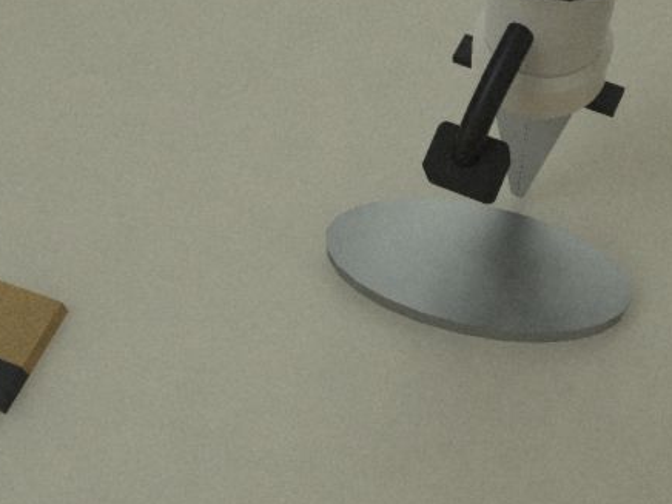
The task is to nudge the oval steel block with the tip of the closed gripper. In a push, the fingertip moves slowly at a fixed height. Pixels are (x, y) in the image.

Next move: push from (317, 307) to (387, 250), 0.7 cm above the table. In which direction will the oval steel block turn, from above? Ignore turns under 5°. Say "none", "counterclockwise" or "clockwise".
clockwise
